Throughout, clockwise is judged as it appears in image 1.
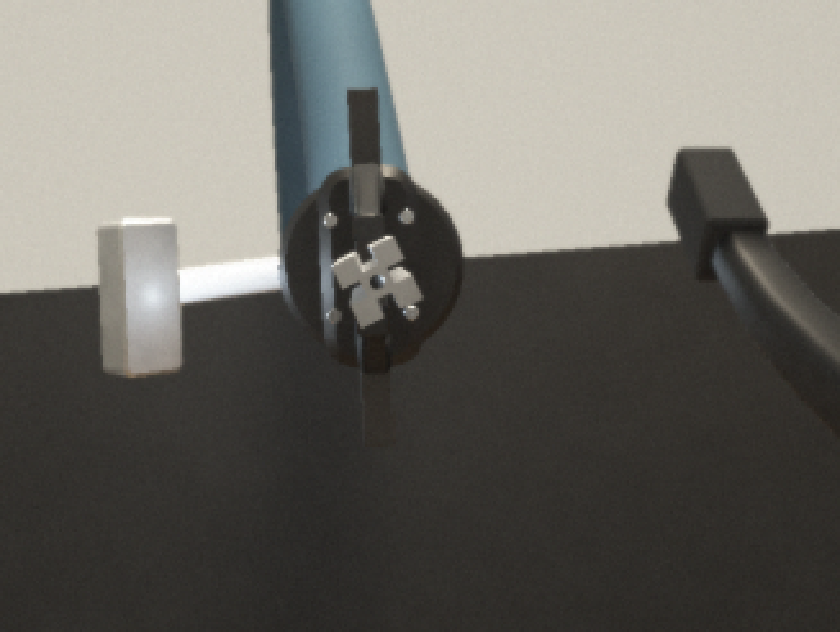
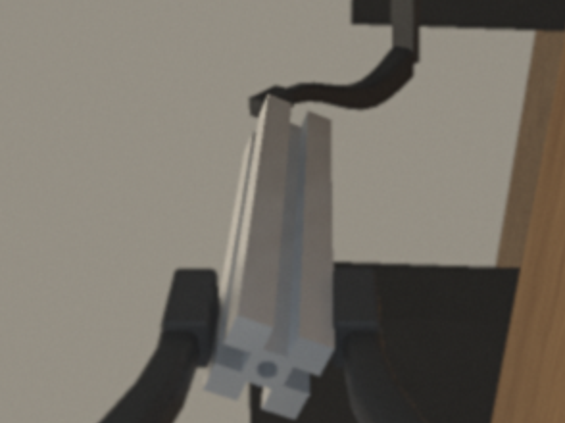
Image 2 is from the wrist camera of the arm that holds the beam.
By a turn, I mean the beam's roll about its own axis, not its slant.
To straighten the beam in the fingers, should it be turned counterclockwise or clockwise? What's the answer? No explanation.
clockwise

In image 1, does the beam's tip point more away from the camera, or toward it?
toward
